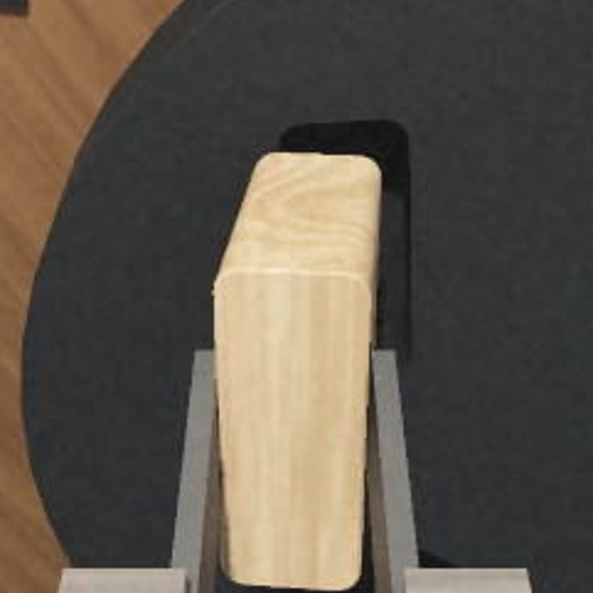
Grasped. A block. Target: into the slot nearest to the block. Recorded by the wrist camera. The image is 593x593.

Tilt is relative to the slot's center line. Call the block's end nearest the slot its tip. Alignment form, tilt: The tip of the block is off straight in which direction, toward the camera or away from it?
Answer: The tip is off straight by 7° away from the camera.
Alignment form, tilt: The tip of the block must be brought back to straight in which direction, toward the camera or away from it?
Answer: The tip must be brought back 7° toward the camera.
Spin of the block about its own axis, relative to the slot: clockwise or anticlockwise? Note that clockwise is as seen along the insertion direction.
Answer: Clockwise
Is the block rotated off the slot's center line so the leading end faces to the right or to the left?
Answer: Right
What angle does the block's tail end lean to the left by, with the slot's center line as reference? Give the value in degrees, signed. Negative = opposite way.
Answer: 5
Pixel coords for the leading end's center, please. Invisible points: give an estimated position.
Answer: (315, 298)
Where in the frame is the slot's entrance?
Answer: (348, 259)
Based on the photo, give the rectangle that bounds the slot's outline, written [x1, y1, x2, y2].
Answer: [275, 118, 412, 381]
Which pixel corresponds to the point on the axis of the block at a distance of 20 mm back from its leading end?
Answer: (305, 355)
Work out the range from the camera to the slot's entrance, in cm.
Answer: 21.8 cm
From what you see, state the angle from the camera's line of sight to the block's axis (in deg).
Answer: 27
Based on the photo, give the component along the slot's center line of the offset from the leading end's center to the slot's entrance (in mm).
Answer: 12
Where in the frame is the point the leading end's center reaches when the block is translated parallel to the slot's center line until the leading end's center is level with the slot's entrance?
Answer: (314, 260)
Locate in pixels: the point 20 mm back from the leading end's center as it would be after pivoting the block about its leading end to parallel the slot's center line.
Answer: (317, 369)
